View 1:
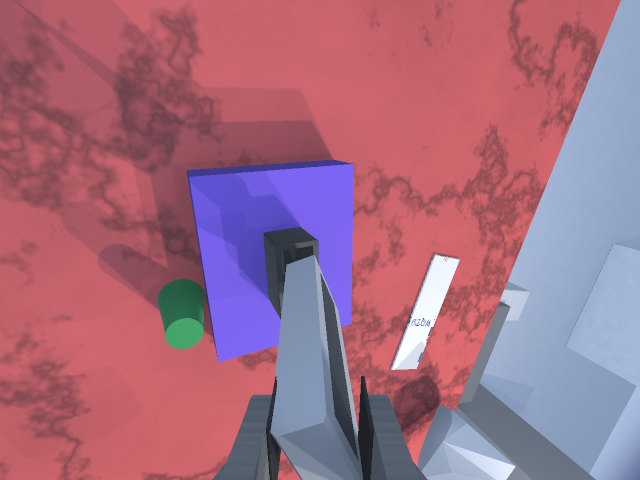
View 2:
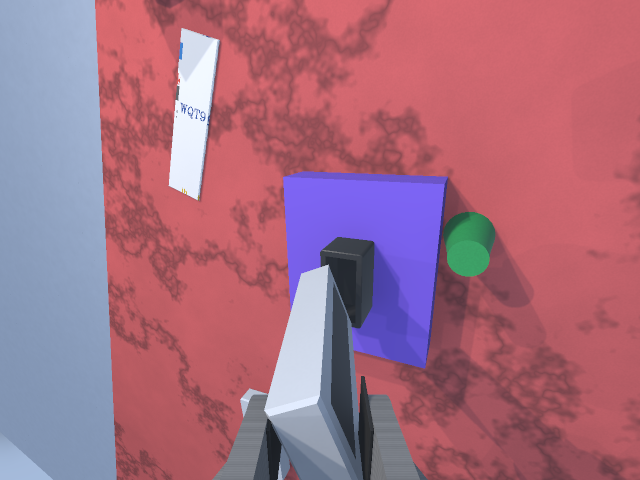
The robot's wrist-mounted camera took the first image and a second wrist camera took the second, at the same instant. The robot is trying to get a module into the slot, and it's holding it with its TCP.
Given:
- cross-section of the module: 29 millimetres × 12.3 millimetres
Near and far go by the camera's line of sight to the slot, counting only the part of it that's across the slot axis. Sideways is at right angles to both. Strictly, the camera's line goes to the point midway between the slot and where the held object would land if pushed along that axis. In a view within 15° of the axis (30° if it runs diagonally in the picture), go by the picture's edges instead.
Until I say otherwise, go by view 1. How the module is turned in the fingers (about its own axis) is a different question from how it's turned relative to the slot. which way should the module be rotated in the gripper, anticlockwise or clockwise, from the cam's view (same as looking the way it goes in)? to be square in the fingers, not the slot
clockwise
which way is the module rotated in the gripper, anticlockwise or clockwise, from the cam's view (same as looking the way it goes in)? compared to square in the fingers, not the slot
anticlockwise
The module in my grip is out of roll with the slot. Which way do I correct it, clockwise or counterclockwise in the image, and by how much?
Clockwise, by 20°.
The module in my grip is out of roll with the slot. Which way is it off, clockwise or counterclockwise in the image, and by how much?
Counterclockwise, by 20°.
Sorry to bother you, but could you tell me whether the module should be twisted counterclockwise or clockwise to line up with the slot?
Clockwise
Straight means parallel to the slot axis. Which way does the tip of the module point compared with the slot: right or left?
Right
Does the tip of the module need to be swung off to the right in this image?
No.
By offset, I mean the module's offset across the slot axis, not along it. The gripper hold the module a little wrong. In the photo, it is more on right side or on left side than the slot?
Right side
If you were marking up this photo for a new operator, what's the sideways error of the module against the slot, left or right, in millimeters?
Right, 3 mm
